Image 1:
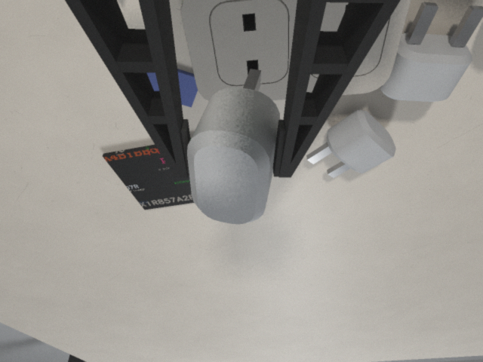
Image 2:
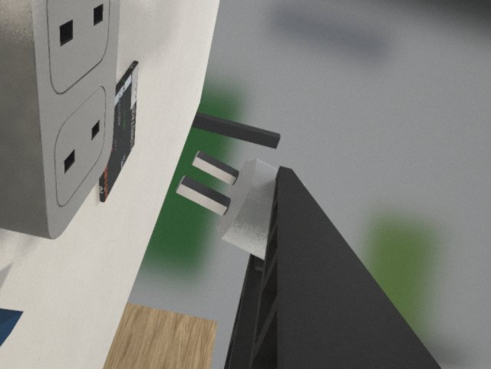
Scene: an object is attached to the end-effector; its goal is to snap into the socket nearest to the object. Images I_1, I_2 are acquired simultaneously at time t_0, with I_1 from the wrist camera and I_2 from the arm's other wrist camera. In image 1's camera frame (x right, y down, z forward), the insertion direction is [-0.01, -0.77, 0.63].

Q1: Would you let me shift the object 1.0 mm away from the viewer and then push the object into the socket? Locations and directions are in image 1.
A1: Not yet. That move goes the wrong way. Swing the object's tail end 12.1° to the right and 6.4° away from the viewer, pivoting on its tip. Turn it 6.2° anticlockwise, as seen from its tail end. Move the object 1.0 mm toward the viewer. Then push it straight in.
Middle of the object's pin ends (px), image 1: (254, 102)
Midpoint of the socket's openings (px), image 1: (251, 46)
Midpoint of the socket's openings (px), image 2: (83, 144)
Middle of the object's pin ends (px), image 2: (187, 169)
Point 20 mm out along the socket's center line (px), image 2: (139, 158)
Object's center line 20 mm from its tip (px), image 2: (235, 193)
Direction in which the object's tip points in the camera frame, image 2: [-0.88, -0.46, -0.13]
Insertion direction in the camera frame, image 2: [-0.96, -0.24, -0.10]
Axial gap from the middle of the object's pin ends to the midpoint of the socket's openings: 37.8 mm
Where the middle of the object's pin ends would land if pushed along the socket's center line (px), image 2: (84, 143)
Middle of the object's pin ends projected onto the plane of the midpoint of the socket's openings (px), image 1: (251, 48)
